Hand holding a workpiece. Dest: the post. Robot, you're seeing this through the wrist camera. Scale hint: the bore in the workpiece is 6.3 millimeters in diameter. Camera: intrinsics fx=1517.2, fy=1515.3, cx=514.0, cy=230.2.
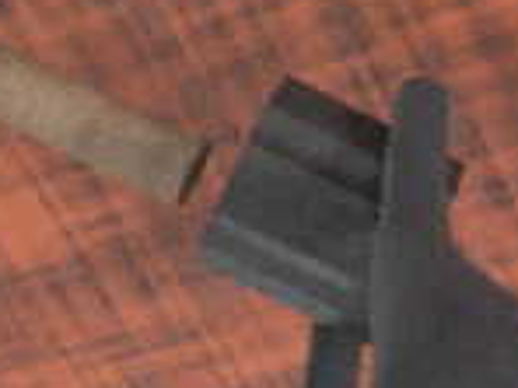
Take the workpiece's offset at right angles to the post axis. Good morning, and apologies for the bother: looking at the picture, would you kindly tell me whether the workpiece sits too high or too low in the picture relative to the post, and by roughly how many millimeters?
Too high, by 2.3 mm

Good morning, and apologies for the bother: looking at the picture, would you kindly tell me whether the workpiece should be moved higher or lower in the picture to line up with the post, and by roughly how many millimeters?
Lower, by 2.3 mm

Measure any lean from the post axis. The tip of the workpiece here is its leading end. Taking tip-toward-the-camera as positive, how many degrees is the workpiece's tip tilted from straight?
7 degrees

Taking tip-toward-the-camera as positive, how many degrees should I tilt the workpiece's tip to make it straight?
-7 degrees

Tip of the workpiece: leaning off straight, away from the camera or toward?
Toward
